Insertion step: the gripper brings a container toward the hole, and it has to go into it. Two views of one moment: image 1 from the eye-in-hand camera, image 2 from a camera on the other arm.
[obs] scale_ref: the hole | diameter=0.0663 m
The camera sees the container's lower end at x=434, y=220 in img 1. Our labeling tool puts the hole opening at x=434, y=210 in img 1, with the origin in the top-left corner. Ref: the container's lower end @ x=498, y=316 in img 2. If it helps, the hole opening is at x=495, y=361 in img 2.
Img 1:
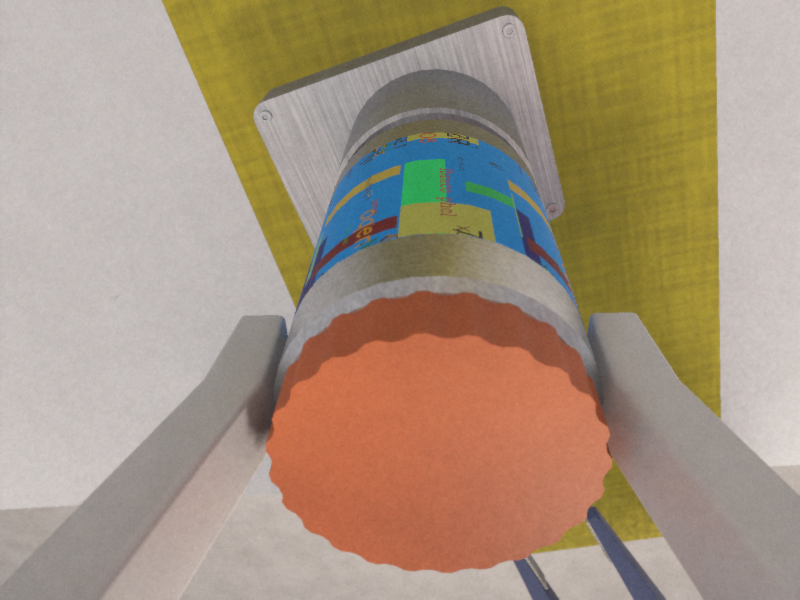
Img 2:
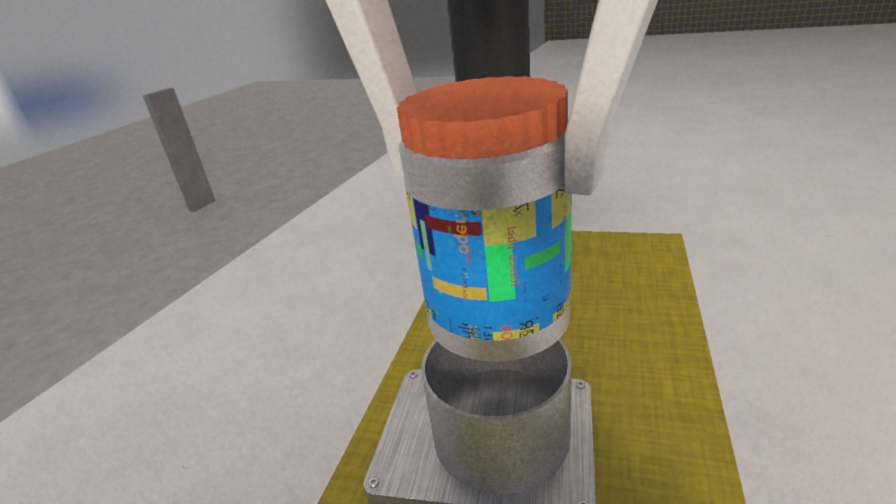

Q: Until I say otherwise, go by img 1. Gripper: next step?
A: Move the container 6.6 mm farther from the camera. Then guide it straight in.
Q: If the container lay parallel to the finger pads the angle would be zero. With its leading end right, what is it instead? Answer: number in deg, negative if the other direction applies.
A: 0
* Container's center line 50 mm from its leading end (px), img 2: x=490, y=218
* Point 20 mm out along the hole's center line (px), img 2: x=492, y=327
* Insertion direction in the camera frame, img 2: [0.10, 0.86, 0.50]
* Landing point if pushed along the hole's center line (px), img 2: x=501, y=352
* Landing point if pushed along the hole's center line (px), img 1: x=434, y=192
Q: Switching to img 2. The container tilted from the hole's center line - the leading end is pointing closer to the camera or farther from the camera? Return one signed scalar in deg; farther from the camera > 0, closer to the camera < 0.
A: +1
